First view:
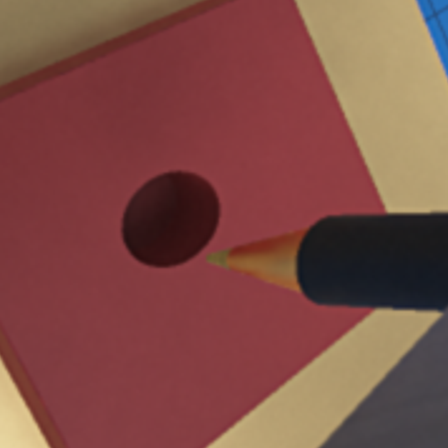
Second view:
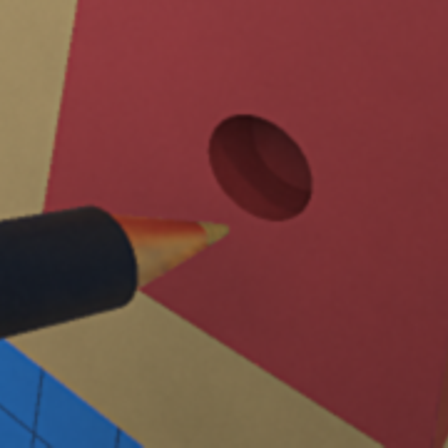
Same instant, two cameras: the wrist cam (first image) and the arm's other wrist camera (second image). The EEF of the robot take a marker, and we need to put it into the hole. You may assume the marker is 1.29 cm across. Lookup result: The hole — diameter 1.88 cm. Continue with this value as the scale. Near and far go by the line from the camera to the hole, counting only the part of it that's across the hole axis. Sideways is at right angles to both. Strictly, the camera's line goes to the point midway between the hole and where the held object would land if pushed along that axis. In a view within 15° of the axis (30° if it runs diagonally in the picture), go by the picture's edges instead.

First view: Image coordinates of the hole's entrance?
(172, 218)
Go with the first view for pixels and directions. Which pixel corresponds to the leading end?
(209, 257)
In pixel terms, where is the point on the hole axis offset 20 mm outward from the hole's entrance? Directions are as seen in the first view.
(212, 229)
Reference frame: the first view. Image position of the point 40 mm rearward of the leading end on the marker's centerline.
(374, 260)
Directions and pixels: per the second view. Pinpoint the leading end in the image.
(225, 229)
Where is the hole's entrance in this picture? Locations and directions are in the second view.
(258, 166)
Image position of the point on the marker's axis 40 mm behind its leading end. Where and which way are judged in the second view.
(56, 265)
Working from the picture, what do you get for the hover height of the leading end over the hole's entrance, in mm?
32.8 mm
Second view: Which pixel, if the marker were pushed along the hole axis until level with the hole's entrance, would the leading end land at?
(292, 183)
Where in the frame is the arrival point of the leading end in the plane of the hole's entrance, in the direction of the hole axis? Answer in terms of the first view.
(142, 235)
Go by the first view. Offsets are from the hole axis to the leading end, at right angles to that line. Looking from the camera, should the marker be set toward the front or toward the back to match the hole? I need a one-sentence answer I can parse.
It should be set toward the back.
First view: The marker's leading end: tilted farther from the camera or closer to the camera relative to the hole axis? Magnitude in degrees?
Closer, 8 degrees
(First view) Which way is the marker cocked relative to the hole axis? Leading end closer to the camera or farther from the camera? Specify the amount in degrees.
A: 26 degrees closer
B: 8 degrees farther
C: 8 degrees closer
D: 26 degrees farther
C
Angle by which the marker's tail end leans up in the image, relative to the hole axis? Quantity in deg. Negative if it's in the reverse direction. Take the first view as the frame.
9
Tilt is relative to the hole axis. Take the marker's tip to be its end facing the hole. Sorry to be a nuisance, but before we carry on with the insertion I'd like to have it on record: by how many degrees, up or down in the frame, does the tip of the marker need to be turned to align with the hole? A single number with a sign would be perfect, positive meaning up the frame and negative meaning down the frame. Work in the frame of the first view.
+9°
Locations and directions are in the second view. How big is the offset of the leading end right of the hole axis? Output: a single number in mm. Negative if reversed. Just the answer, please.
5.8
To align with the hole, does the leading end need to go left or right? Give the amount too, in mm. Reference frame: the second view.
Left, 5.8 mm
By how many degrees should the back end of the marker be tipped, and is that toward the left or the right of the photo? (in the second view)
12°, toward the right.
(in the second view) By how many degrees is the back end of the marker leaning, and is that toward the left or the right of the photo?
12°, toward the left.
